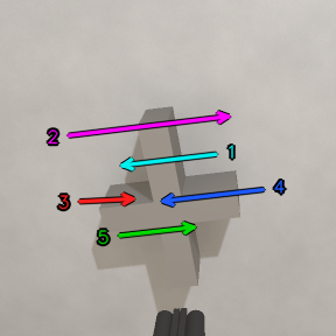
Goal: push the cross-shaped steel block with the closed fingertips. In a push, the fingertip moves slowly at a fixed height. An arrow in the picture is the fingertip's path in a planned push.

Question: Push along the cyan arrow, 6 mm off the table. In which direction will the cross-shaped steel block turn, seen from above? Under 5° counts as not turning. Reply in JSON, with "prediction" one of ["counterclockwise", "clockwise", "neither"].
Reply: {"prediction": "counterclockwise"}
